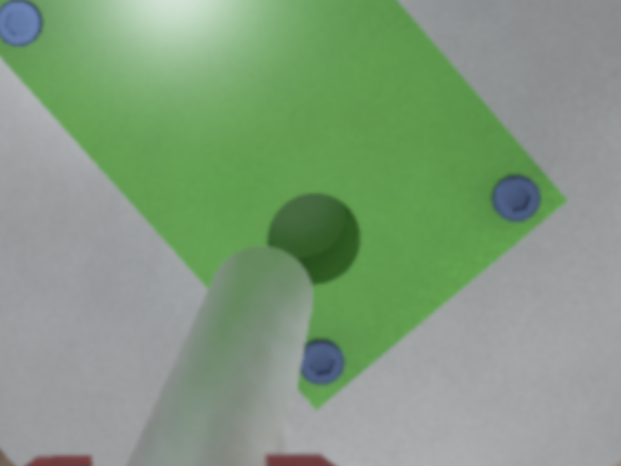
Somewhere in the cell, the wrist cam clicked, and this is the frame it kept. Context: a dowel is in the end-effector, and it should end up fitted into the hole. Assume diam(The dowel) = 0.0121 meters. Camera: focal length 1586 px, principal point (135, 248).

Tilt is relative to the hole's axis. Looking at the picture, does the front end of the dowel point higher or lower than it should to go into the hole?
higher
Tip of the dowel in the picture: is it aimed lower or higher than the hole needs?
higher
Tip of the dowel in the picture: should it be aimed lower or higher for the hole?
lower
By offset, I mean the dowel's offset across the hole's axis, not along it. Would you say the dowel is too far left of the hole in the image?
Yes
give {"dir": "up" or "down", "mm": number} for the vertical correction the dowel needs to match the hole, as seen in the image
{"dir": "down", "mm": 1}
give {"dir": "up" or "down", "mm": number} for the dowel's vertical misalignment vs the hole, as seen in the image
{"dir": "up", "mm": 1}
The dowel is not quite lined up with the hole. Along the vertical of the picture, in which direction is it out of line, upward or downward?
Upward
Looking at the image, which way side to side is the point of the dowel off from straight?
Right
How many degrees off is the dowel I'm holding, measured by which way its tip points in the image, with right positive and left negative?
7°
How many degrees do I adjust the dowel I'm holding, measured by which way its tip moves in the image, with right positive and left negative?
-7°
